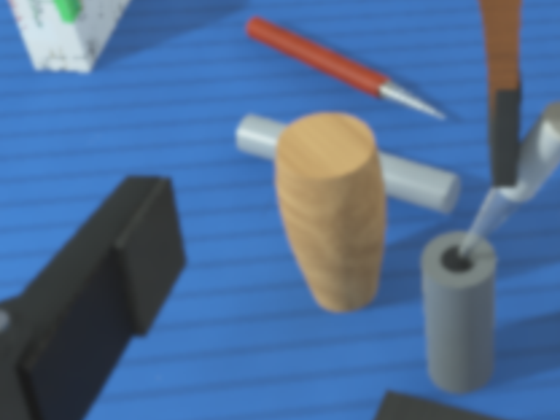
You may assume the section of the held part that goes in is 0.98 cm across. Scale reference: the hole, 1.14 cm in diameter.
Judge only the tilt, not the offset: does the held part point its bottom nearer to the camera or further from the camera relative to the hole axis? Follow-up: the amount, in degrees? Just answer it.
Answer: further, 21°

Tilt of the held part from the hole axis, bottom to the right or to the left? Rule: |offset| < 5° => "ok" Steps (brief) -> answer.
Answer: Bottom at [461, 255]
50 mm back along its center line: [512, 188]
If it were straight, that would be at [459, 130]
The difference has a component of 51.4 px to the right
At about 3.82 px/mm, that's 51.4 / 3.82 = 13.5 mm
Its upper end leans asin(13.5 / 50) = 16° that way, so its bottom points to the left
Final answer: left

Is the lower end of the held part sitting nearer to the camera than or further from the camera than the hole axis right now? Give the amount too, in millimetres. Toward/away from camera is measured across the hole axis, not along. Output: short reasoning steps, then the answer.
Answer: Bottom at [461, 255], hole at [458, 258]
Gap along the axis ≈ 1.5 mm
Pushed straight in, it lands at [461, 258]
Its miss has a component of 0.2 px further from the camera
Scale that way ≈ 2.49 px/mm
Offset = 0.2 / 2.49 = 0.1 mm
Final answer: further, 0.1 mm

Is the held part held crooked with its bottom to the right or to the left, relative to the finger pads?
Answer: left
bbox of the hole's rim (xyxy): [440, 245, 477, 273]
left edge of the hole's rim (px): [440, 259]
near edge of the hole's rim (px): [459, 273]
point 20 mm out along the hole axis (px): [458, 212]
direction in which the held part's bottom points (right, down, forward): [-0.32, 0.39, 0.86]
